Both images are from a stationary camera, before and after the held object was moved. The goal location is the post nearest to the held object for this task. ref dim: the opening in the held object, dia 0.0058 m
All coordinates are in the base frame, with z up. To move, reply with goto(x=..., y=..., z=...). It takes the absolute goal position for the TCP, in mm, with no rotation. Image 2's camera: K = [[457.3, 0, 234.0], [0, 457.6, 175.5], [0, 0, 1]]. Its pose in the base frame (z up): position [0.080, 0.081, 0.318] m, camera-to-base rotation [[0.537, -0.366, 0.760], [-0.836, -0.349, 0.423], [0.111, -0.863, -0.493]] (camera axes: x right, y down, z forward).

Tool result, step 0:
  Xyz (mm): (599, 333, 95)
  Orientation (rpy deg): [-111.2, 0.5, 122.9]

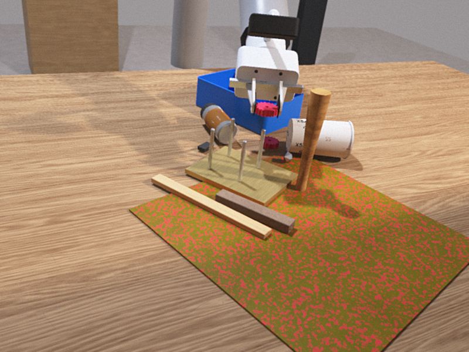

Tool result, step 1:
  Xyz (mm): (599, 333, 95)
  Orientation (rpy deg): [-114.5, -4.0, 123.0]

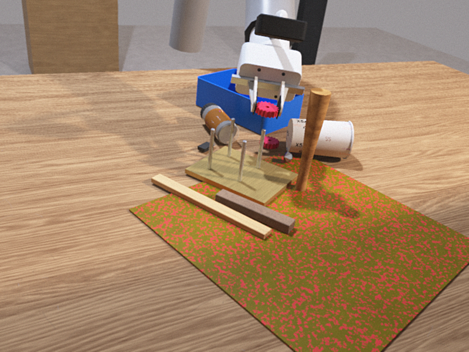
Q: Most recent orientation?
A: [-114.5, -4.0, 123.0]

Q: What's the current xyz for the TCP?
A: (599, 333, 95)
